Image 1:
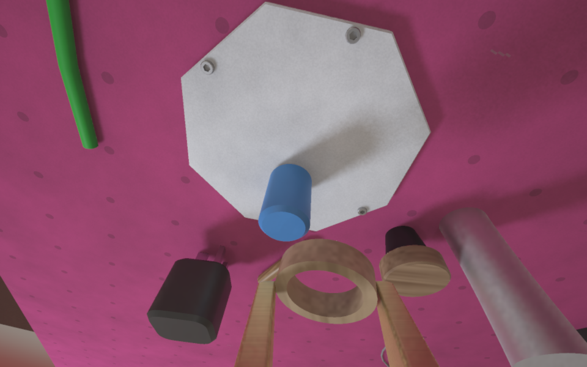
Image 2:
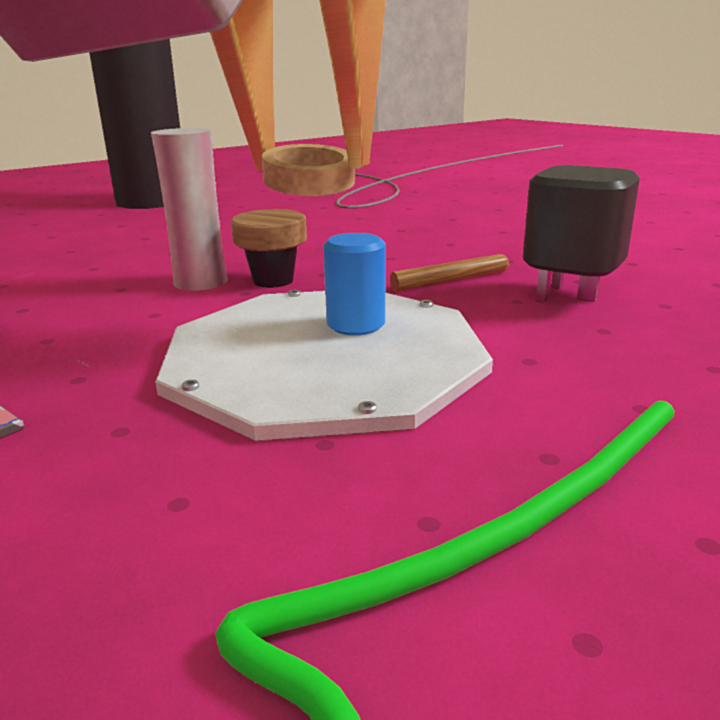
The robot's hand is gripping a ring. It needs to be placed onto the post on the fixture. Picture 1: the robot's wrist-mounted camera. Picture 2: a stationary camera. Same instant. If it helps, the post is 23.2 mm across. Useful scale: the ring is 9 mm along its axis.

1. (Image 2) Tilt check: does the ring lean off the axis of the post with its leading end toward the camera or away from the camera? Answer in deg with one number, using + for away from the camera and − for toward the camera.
7
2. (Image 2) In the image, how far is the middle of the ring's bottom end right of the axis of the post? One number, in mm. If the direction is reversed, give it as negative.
-15.8
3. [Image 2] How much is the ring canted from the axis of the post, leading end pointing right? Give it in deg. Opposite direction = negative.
-3
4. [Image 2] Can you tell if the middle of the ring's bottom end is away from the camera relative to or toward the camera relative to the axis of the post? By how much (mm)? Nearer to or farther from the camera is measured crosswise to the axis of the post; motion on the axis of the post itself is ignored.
8.6 mm away
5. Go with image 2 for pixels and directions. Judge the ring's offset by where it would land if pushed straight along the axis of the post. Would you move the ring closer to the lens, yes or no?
Yes
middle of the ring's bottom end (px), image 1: [326, 271]
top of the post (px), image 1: [283, 227]
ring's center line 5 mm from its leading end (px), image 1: [324, 284]
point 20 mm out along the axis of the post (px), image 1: [277, 268]
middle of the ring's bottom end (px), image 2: [309, 181]
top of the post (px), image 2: [354, 239]
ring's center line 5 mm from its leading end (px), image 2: [309, 167]
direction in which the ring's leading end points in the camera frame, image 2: [-0.04, 0.84, 0.53]
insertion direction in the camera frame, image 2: [0.02, 0.91, 0.42]
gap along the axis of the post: 19.9 mm
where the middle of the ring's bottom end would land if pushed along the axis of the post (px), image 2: [311, 234]
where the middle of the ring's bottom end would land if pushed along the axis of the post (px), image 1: [324, 229]
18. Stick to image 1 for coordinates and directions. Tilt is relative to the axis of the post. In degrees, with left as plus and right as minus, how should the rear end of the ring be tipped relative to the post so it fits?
-6°
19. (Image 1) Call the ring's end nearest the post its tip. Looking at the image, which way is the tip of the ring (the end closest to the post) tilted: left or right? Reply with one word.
right
